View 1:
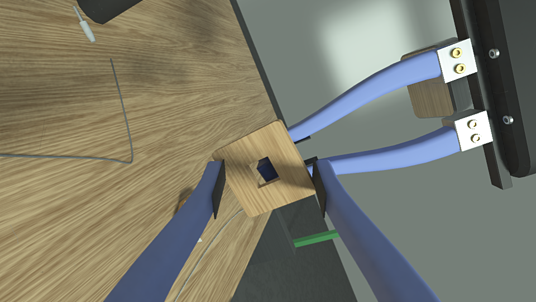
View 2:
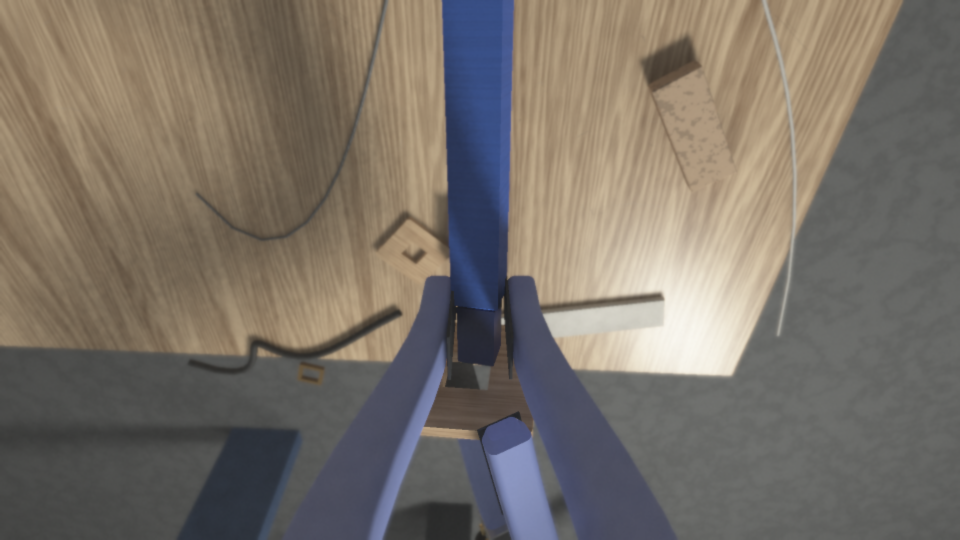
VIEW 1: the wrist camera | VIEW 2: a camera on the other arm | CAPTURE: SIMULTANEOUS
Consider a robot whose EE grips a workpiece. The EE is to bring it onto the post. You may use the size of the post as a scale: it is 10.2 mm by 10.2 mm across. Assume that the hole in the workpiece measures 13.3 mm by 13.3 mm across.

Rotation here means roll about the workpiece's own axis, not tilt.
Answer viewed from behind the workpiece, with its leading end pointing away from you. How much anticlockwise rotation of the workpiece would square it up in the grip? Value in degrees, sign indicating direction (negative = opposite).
-29

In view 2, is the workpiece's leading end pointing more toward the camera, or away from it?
toward
